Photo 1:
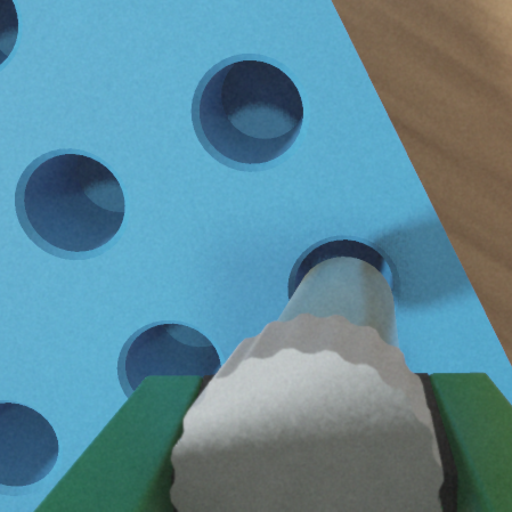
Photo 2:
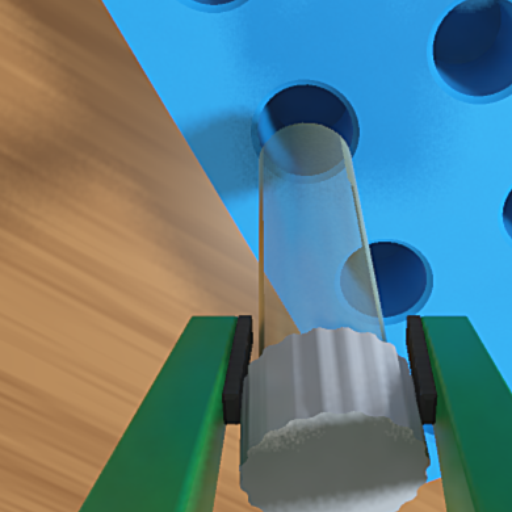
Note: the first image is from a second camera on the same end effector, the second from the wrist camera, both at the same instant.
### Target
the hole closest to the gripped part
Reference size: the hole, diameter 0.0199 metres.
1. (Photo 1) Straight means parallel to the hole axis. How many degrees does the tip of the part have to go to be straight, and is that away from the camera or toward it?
11°, toward the camera
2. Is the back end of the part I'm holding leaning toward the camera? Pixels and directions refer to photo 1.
Yes.
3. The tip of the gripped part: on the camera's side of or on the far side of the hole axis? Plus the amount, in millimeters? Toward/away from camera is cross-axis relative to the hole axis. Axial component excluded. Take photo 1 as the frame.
camera's side, 1.8 mm
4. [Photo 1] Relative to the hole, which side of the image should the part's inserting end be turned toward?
Left
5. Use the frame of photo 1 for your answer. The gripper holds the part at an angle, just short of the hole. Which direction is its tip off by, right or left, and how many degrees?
Right, 4 degrees
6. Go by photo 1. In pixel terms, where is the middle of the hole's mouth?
(344, 289)
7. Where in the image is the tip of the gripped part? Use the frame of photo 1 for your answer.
(344, 305)
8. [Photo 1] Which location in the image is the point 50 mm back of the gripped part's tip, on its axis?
(323, 399)
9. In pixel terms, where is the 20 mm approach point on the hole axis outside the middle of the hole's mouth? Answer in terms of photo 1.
(347, 333)
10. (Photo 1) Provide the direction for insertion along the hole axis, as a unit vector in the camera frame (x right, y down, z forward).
[0.01, -0.21, 0.98]
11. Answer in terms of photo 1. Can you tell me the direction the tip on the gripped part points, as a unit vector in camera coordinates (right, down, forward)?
[0.09, -0.01, 1.00]
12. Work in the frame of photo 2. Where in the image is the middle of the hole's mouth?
(305, 133)
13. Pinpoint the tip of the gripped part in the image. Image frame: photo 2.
(304, 161)
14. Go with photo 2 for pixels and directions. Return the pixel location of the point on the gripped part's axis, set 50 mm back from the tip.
(323, 348)
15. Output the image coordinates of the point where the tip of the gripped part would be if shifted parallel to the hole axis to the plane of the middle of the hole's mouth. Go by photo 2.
(306, 141)
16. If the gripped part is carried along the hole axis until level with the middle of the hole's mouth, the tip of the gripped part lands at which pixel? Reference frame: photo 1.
(342, 280)
